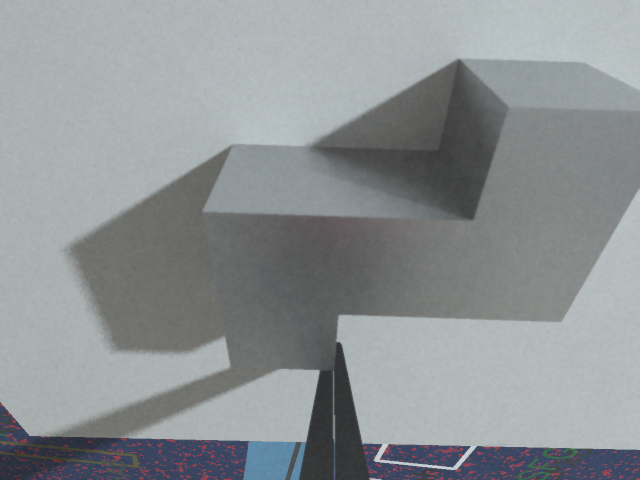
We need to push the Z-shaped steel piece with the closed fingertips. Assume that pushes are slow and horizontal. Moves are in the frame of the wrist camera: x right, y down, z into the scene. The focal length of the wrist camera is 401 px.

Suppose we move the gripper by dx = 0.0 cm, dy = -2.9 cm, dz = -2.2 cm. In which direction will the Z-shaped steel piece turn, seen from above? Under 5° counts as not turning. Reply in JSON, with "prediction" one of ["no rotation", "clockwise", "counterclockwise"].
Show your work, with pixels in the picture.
The push goes from [333, 346] to [334, 266].
In the picture, it goes mostly up.
The center of mass is at [390, 229]. Projected to the push's height, it's at [385, 204].
The push's line passes left of the center of mass.
Pushing up, left of the center of mass, turns it clockwise.
Answer: {"prediction": "clockwise"}
